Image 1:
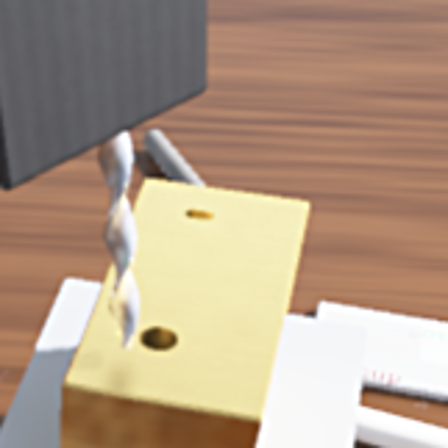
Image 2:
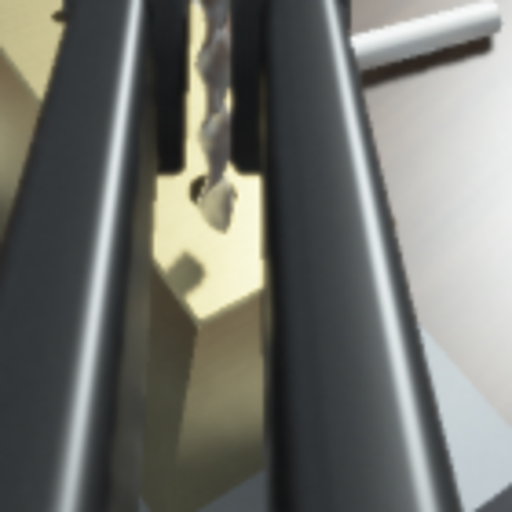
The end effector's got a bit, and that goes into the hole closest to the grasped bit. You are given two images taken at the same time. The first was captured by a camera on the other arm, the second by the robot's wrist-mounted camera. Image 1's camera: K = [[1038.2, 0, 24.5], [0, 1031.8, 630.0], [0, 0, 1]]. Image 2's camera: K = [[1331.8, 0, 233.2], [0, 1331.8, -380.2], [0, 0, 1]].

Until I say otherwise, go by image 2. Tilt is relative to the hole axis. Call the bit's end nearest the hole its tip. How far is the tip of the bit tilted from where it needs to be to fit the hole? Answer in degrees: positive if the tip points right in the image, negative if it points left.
+7.0°
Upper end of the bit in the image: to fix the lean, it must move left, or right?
right
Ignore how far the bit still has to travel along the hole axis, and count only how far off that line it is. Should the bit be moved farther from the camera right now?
Yes
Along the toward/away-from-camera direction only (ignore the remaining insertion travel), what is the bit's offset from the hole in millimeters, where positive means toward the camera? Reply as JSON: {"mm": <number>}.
{"mm": 5.8}
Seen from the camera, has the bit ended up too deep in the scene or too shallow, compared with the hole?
Too shallow
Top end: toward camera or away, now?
toward
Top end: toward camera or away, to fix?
away
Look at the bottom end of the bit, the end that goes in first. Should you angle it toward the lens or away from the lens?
toward
